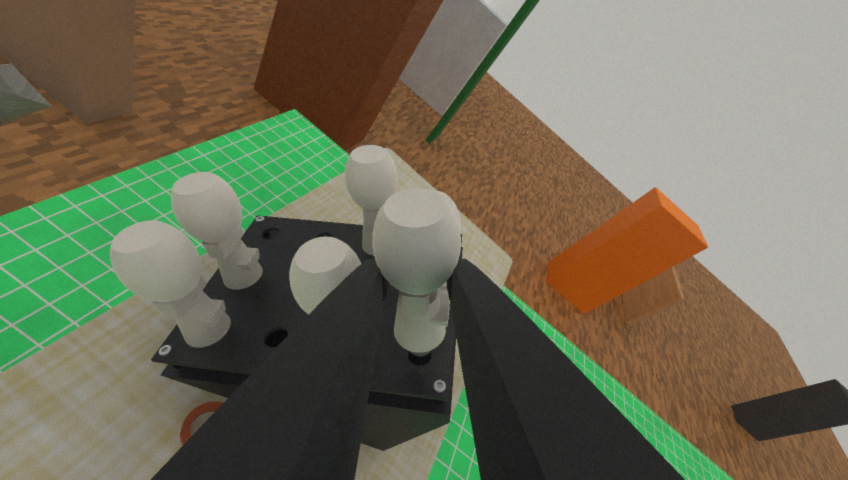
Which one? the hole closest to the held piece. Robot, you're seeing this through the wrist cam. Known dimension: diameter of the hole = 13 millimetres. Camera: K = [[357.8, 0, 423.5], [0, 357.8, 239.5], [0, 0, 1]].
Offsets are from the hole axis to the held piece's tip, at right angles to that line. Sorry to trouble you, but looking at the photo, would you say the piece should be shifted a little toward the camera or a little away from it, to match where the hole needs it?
away
